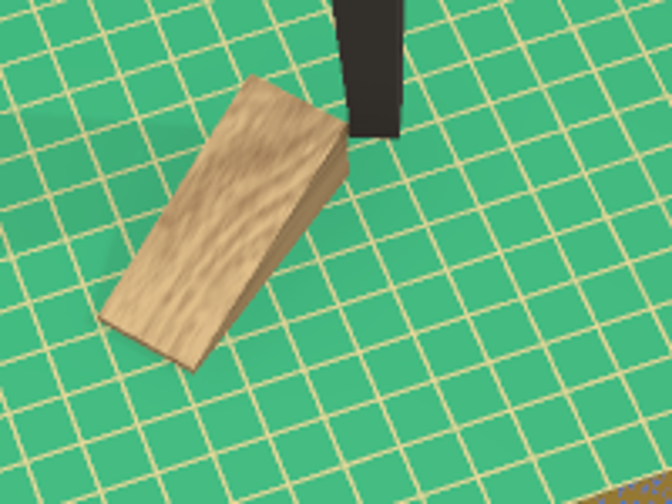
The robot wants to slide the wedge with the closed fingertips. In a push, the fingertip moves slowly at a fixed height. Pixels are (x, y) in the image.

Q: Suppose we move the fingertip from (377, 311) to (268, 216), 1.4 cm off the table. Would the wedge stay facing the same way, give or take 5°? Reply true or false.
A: true
